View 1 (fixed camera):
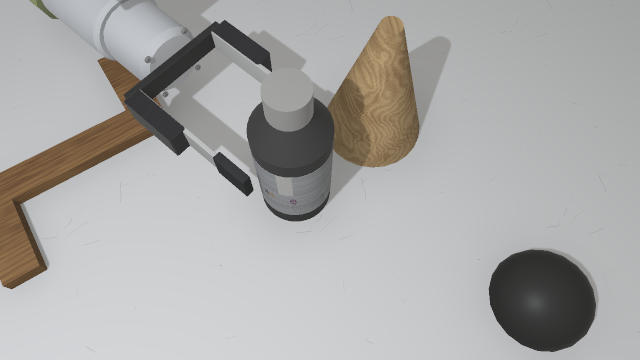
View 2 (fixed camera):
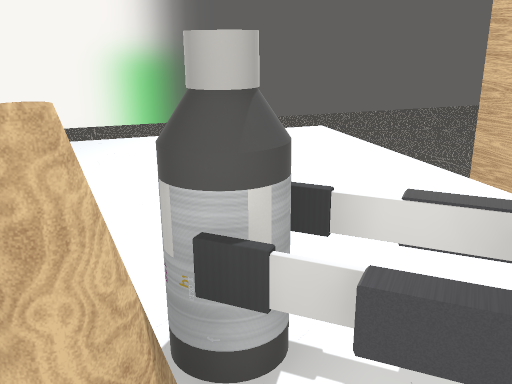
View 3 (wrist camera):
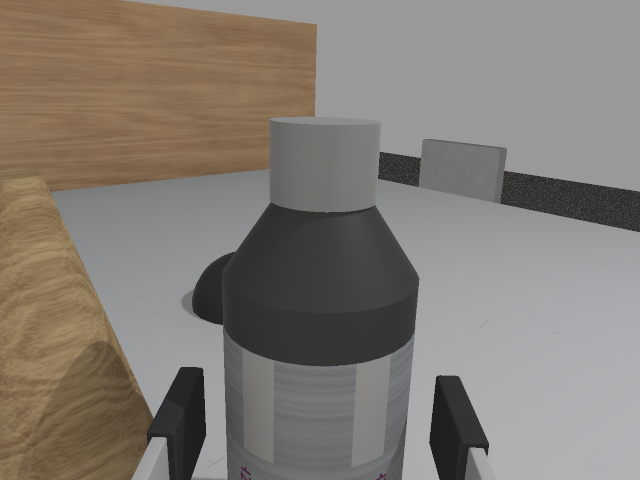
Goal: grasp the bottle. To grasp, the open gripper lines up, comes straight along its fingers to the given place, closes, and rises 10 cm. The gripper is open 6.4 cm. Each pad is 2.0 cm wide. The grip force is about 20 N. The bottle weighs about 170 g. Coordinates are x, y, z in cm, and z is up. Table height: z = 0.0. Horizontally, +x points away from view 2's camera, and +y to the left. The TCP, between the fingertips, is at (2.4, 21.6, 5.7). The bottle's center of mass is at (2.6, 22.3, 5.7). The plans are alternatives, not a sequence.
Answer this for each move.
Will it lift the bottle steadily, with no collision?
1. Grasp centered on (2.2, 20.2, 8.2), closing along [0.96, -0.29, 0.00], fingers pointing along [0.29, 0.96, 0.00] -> No.
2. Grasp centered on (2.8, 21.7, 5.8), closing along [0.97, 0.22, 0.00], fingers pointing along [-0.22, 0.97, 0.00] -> Yes.
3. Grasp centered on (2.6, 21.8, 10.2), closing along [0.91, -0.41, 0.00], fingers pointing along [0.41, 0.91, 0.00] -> Yes.
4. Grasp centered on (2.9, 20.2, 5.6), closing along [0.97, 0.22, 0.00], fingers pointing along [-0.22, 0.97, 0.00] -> No.
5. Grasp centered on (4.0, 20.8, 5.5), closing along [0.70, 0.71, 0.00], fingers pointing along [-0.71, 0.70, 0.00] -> No.
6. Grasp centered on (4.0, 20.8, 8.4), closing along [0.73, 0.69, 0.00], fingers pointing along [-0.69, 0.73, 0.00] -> No.
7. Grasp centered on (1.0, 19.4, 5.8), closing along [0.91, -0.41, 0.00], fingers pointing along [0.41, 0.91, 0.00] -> No.
